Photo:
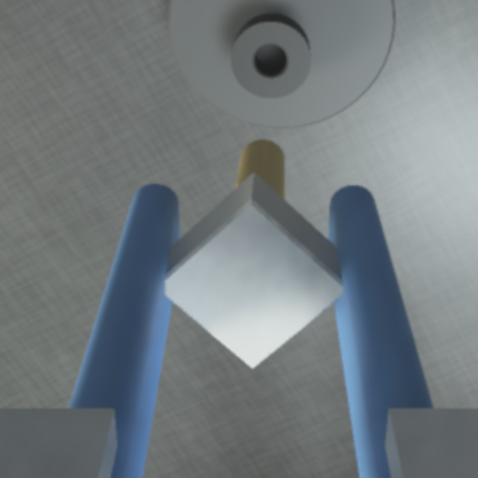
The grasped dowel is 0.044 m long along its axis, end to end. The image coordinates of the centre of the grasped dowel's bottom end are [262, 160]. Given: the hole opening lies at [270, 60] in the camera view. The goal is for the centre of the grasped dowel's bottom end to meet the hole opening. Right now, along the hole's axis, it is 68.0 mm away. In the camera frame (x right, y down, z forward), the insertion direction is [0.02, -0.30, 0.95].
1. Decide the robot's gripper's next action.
It's lined up and straight, so push it straight in.

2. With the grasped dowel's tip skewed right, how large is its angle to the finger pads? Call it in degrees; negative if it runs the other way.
2.4
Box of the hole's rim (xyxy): [254, 45, 287, 76]
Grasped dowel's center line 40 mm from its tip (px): [253, 273]
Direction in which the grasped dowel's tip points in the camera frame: [0.02, -0.30, 0.95]
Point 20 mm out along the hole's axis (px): [268, 83]
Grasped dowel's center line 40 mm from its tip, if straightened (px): [253, 273]
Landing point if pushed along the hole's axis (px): [270, 60]
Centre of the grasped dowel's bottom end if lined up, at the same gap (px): [262, 160]
